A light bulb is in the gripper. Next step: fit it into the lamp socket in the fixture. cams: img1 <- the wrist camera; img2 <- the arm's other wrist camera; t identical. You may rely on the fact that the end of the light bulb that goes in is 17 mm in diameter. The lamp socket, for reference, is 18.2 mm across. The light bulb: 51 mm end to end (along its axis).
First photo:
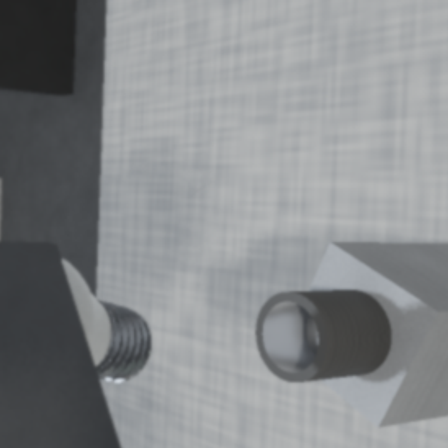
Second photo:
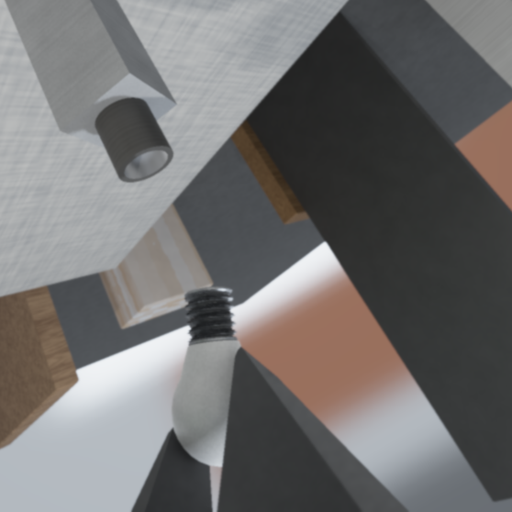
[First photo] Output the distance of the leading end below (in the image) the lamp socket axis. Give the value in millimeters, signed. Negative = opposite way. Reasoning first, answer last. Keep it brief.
Leading end at (122, 344), lamp socket at (289, 336)
Gap along the axis ≈ 54.1 mm
Pushed straight in, it lands at (289, 332)
Its miss has a component of 4.6 px toward the top of the picture
Scale that way ≈ 3.92 px/mm
Offset = 4.6 / 3.92 = 1.2 mm
Answer: -1.2

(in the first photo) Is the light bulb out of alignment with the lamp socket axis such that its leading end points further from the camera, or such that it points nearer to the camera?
further

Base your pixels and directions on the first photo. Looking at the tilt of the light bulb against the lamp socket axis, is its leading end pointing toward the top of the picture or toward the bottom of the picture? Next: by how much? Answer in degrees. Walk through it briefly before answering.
Leading end at (122, 344)
10 mm back along its center line: (96, 338)
If it were straight, that would be at (86, 347)
The difference has a component of 7.5 px toward the top of the picture
At about 4.61 px/mm, that's 7.5 / 4.61 = 1.6 mm
Its rear end leans asin(1.6 / 10) = 9° that way, so its leading end points toward the bottom of the picture
Answer: down, 9°
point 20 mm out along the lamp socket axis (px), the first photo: (233, 341)
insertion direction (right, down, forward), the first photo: [0.87, 0.02, 0.49]
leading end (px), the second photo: (207, 291)
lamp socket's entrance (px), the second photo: (146, 164)
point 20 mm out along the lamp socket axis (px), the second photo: (167, 207)
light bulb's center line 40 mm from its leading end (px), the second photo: (221, 424)
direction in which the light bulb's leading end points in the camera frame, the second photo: [-0.11, -0.89, 0.45]
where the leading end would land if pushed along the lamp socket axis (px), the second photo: (145, 166)
